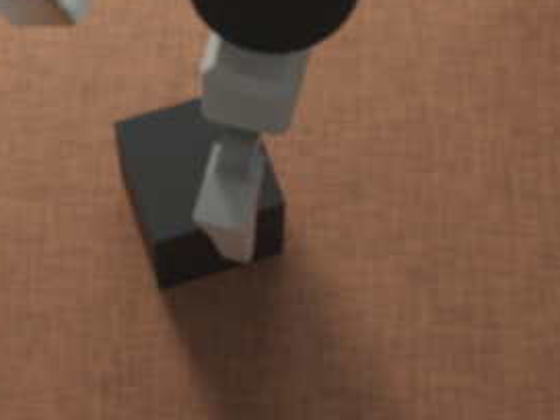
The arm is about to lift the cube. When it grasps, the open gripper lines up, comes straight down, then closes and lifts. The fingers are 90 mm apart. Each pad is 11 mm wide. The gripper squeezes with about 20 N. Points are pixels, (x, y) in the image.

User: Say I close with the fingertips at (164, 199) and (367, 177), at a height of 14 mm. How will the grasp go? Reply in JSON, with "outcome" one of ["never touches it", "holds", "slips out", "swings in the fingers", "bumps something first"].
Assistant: {"outcome": "bumps something first"}
